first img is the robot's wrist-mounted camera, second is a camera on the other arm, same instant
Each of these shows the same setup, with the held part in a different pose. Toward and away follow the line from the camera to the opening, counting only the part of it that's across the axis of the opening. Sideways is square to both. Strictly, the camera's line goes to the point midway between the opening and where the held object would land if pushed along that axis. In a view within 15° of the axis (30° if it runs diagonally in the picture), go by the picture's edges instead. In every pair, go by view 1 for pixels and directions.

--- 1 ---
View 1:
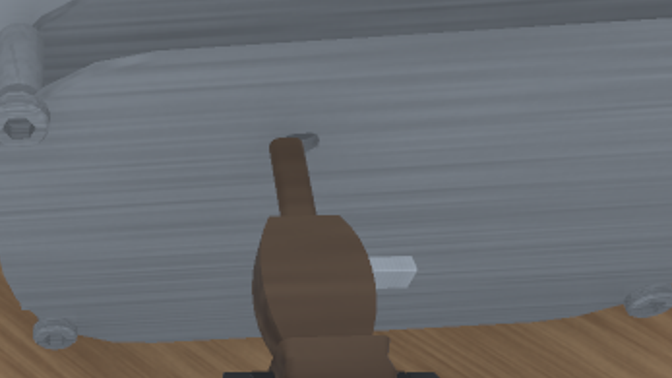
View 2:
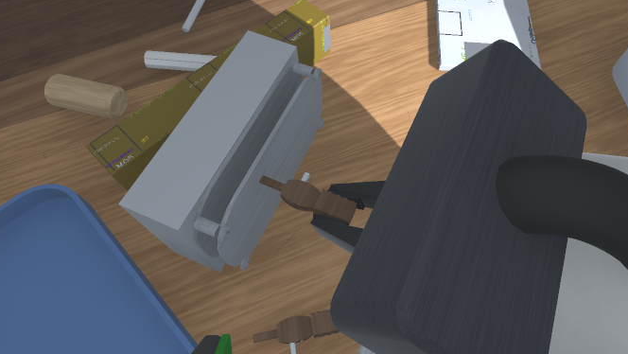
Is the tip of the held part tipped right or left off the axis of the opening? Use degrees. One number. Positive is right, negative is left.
0.5
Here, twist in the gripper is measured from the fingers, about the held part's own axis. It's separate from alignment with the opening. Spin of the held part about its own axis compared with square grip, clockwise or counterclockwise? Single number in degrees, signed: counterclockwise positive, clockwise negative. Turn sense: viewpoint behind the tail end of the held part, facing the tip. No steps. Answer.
-0.1
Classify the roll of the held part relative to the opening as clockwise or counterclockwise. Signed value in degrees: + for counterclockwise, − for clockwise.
-3.0

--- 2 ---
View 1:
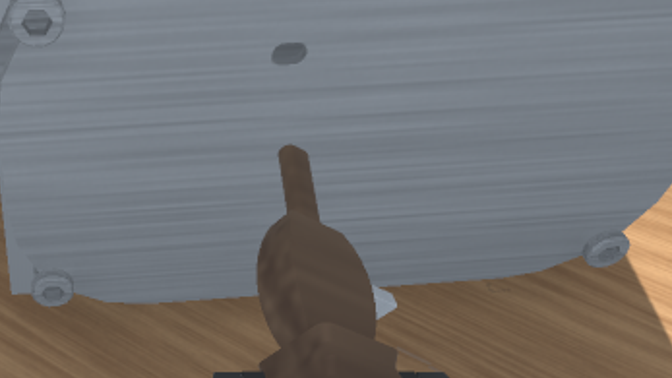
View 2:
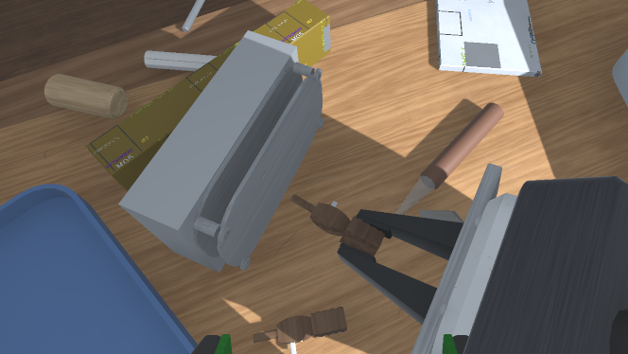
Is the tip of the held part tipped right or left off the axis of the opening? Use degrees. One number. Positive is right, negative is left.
9.0
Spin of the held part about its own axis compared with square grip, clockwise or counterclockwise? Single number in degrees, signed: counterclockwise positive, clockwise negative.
-31.8
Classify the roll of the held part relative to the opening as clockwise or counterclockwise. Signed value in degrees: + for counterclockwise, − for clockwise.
-31.8

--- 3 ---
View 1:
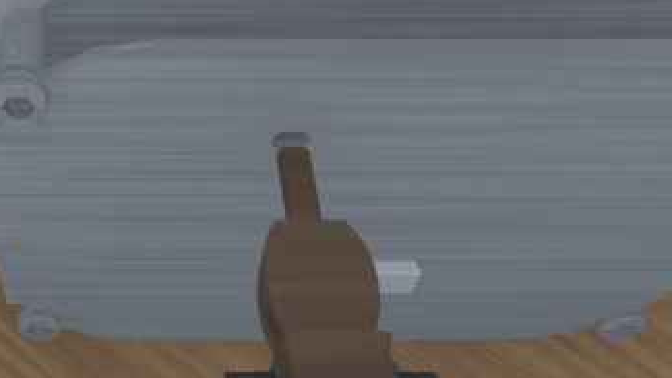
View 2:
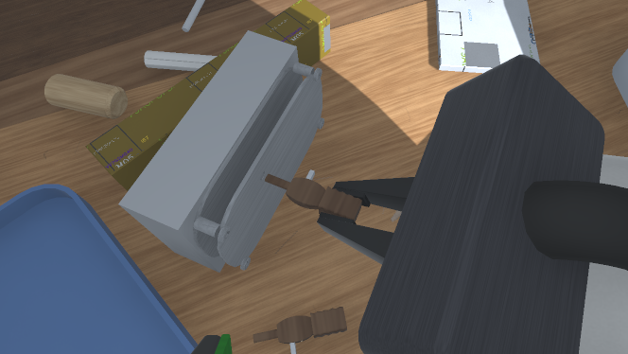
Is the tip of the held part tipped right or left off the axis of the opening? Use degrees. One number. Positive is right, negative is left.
0.0
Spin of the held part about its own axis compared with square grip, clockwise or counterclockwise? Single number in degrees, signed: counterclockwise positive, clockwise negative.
0.0
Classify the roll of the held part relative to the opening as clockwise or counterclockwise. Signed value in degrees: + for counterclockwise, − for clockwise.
0.0
